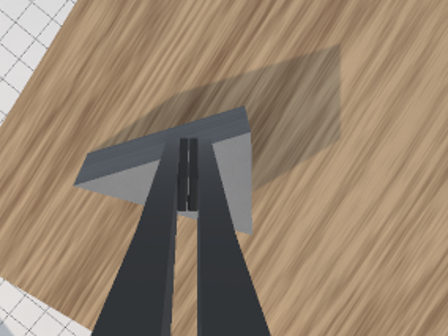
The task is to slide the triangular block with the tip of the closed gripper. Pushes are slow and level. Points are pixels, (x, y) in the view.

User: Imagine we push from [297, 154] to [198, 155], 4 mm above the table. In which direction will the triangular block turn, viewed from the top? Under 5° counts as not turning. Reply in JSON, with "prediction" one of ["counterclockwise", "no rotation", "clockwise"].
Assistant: {"prediction": "no rotation"}
